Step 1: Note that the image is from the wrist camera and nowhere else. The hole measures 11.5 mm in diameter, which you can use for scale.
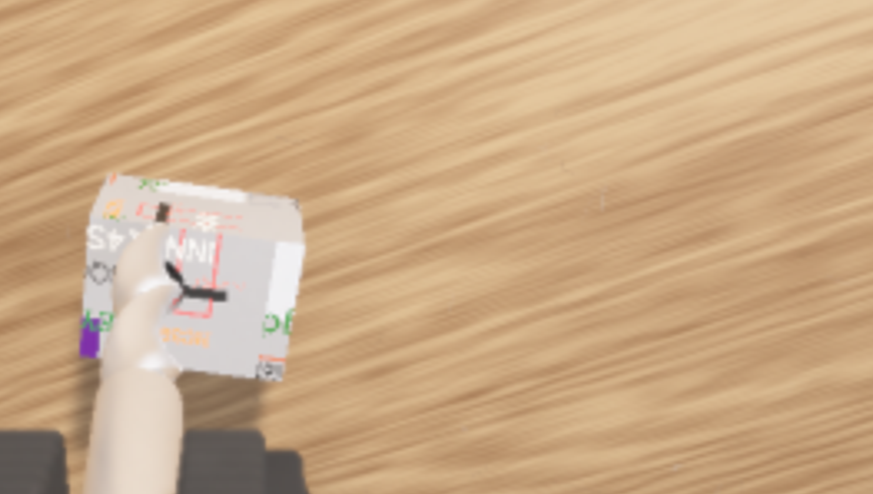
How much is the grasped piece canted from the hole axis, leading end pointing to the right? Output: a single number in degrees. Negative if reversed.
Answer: -4
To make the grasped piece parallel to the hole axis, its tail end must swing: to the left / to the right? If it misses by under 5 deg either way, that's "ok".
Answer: ok
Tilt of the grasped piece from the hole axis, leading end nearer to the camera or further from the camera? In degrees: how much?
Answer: Nearer, 1 deg
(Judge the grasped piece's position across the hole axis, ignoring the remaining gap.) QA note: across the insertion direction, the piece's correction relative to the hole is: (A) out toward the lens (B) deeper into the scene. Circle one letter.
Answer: B
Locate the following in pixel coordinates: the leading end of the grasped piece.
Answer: (149, 249)
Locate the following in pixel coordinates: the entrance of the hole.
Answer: (152, 287)
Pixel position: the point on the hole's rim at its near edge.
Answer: (160, 258)
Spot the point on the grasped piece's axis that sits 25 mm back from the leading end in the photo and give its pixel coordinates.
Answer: (145, 308)
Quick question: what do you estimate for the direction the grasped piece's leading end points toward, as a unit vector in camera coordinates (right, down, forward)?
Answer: [-0.06, -0.49, 0.87]
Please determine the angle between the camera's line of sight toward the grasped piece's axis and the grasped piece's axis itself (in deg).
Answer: 21 deg
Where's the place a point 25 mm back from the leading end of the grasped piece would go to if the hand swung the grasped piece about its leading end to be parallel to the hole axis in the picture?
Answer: (135, 303)
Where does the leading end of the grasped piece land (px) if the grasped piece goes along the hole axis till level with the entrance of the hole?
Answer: (151, 241)
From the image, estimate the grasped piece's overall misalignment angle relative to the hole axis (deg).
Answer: 4 deg
